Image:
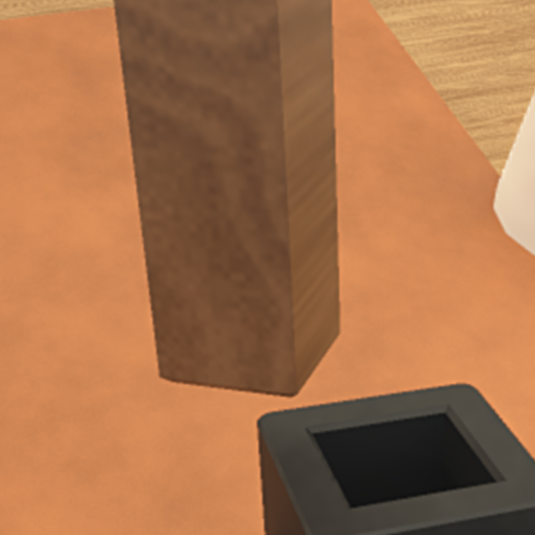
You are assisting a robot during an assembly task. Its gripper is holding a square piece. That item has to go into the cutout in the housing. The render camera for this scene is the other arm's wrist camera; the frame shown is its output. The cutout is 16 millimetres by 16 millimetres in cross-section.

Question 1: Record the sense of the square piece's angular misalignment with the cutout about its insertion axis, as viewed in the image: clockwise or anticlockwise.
clockwise
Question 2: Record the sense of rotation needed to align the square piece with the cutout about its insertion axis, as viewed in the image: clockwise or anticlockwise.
anticlockwise
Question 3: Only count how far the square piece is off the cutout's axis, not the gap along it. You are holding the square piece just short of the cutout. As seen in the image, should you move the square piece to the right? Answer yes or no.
Yes
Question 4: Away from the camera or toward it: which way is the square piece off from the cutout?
away
